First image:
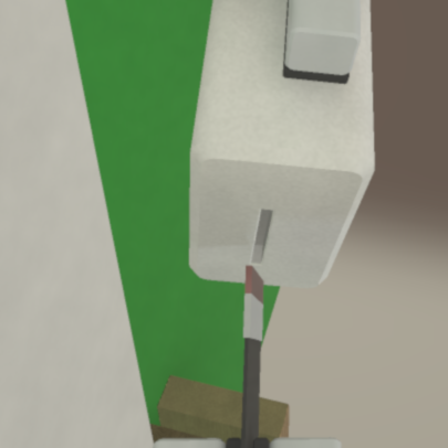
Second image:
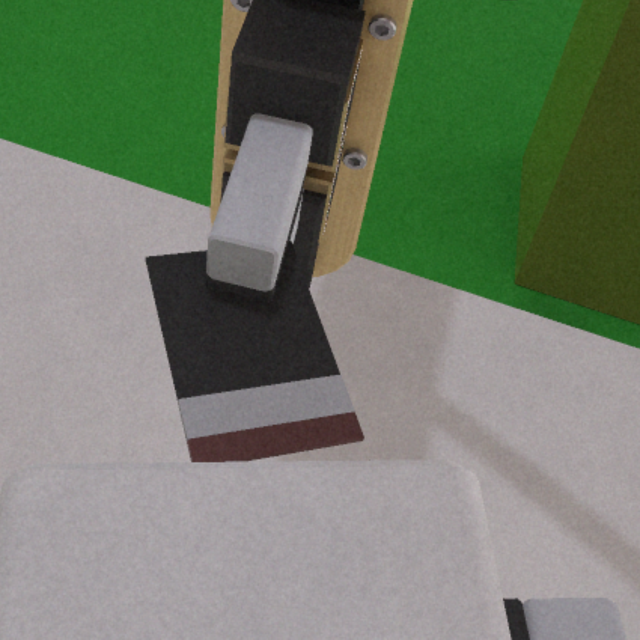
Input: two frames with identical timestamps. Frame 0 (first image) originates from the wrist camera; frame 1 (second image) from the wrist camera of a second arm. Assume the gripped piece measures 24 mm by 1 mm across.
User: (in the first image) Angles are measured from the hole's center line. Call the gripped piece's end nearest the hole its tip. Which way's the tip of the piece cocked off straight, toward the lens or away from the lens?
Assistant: Toward
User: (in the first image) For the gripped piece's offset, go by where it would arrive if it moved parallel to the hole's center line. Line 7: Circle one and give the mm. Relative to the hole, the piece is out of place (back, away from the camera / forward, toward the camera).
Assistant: Forward, toward the camera, 8 mm
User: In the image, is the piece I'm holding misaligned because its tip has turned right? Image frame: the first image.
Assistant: No
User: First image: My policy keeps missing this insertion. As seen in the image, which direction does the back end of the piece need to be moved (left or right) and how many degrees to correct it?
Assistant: Left, 2.8 degrees
